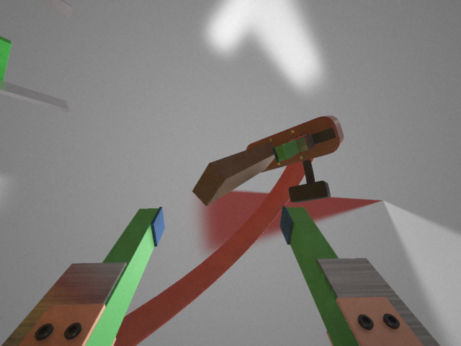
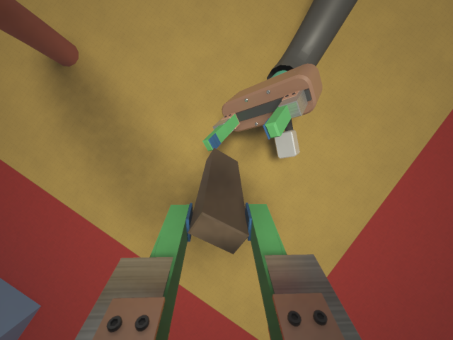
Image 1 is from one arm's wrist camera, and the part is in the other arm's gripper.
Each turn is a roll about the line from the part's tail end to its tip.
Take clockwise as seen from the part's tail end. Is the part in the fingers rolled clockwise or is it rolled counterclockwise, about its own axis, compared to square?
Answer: clockwise
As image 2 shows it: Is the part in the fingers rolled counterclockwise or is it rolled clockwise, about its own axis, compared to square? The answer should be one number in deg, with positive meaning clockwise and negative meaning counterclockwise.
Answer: 31
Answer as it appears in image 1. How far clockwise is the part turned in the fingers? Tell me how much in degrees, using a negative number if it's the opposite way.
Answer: -31
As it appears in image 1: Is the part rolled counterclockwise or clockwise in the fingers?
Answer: counterclockwise
